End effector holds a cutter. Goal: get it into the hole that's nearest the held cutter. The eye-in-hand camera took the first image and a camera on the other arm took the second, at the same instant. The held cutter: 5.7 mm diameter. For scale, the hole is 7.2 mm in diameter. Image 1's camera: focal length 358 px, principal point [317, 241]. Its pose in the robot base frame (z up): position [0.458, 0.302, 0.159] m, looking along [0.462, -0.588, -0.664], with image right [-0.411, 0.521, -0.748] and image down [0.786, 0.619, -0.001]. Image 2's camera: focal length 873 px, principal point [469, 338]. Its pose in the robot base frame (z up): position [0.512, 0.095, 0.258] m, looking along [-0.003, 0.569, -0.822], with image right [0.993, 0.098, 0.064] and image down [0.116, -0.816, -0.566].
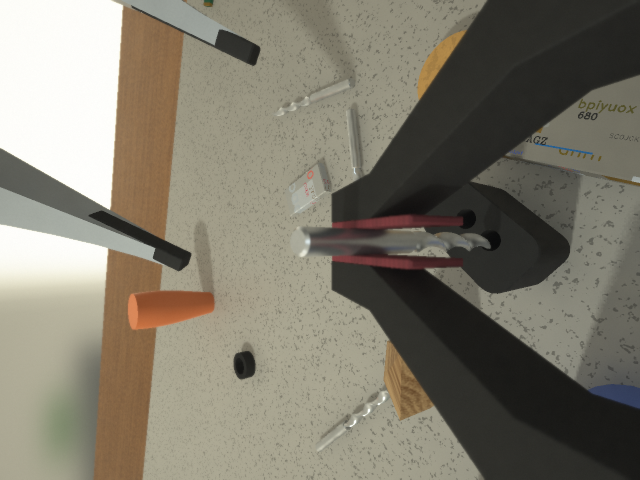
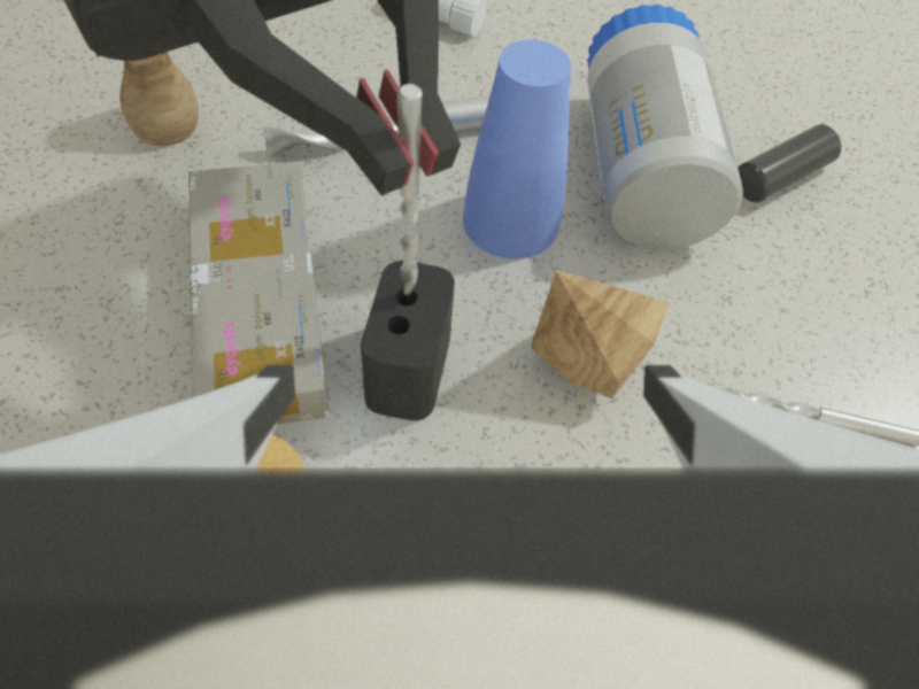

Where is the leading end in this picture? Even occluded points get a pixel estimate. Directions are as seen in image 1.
[484, 242]

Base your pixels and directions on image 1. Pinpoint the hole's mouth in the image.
[489, 240]

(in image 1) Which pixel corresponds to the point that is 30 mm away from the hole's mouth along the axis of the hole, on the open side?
[443, 240]

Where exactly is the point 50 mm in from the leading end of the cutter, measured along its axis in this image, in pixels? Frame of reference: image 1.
[390, 241]

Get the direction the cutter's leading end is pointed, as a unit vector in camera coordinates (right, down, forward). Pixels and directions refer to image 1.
[0.75, 0.00, 0.66]

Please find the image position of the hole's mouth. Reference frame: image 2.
[406, 297]

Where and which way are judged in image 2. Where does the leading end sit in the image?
[408, 288]

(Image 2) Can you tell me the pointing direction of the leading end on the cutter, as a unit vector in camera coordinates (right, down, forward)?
[-0.06, 0.57, 0.82]

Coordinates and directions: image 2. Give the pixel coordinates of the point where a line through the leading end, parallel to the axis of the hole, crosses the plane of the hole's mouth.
[408, 296]

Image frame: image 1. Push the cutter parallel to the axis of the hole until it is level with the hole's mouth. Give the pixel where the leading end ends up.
[489, 242]
